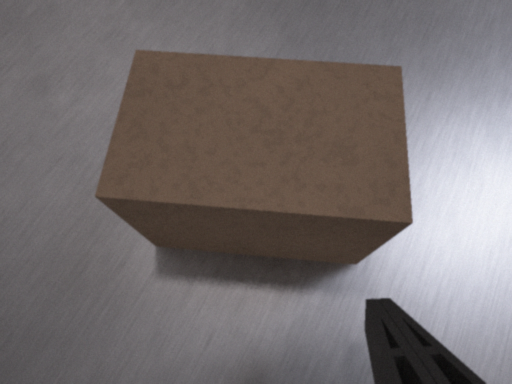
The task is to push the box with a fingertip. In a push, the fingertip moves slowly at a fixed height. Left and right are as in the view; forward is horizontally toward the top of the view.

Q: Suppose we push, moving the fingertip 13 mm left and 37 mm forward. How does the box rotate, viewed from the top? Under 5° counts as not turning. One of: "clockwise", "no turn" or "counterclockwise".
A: counterclockwise

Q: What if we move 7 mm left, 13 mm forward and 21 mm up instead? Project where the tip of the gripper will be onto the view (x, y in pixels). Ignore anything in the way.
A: (365, 255)

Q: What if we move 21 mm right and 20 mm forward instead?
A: (435, 244)

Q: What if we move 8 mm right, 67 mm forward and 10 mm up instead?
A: (385, 99)

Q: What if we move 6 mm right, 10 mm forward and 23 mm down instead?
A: (369, 287)
